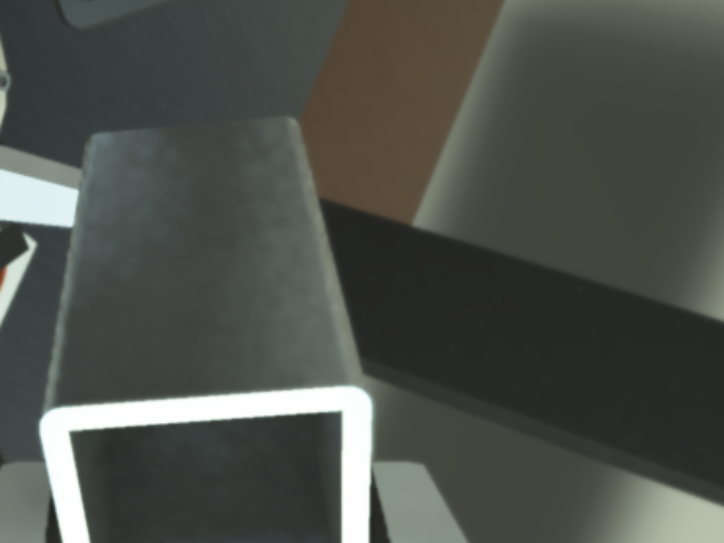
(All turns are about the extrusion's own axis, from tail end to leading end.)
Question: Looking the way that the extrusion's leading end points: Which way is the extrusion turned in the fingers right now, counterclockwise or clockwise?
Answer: Counterclockwise
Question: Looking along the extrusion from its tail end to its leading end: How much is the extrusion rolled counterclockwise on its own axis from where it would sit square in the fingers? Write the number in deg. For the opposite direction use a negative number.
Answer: +6
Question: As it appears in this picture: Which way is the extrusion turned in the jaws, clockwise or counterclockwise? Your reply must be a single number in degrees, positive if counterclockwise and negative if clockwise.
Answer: +6
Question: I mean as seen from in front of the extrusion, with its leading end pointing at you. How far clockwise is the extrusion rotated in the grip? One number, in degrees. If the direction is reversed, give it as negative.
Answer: +6
